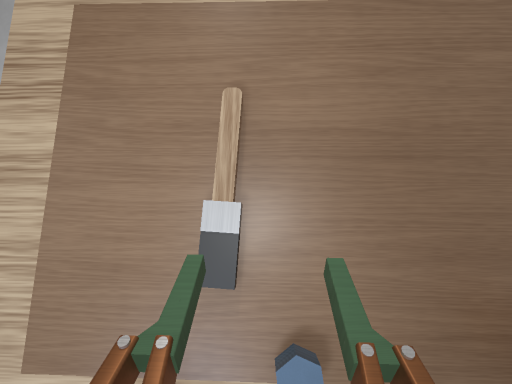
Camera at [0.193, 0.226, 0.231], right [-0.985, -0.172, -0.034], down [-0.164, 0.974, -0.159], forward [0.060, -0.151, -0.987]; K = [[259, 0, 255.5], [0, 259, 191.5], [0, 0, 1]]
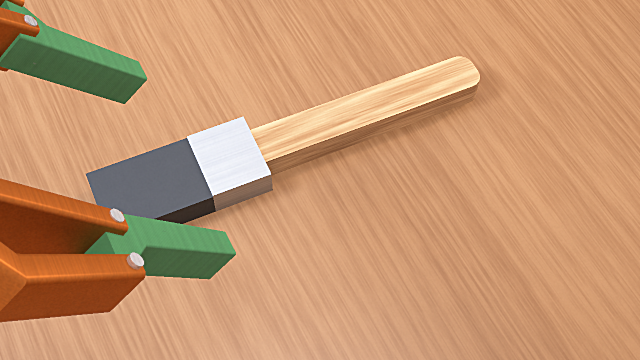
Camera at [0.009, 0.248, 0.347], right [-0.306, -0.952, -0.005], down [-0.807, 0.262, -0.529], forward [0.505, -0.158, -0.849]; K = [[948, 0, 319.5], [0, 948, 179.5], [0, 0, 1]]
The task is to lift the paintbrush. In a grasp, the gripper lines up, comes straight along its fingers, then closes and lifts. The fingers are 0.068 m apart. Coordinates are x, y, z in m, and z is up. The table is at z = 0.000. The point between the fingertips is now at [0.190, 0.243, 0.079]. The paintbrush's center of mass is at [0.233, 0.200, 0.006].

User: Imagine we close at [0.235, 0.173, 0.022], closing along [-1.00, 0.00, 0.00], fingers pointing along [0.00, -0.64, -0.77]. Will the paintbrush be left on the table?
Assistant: Yes.
